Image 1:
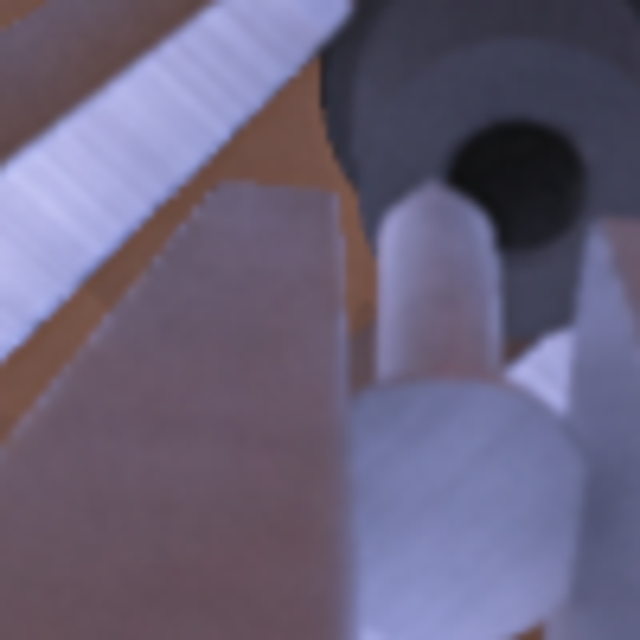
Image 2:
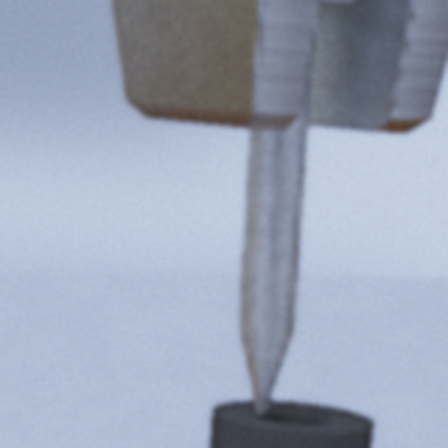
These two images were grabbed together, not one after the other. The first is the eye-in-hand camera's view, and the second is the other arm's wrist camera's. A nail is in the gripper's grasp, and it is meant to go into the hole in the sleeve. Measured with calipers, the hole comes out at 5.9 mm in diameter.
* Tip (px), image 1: (433, 188)
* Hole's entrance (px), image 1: (518, 191)
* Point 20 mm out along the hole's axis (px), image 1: (542, 388)
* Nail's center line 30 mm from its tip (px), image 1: (445, 488)
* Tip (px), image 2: (261, 413)
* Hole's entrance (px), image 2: (293, 415)
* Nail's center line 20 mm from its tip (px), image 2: (277, 154)
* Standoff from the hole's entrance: 0.4 mm
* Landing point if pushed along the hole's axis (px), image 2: (260, 419)
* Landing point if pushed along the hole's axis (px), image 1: (432, 184)
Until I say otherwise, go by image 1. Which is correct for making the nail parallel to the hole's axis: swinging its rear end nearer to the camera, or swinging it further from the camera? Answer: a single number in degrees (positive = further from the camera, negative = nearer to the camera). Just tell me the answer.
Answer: +1
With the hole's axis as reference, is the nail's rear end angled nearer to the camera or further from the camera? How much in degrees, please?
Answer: Nearer, 1 deg
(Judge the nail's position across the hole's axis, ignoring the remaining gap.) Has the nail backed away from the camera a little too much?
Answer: No
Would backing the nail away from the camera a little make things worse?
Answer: No
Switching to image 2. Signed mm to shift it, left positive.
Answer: -2.6 mm
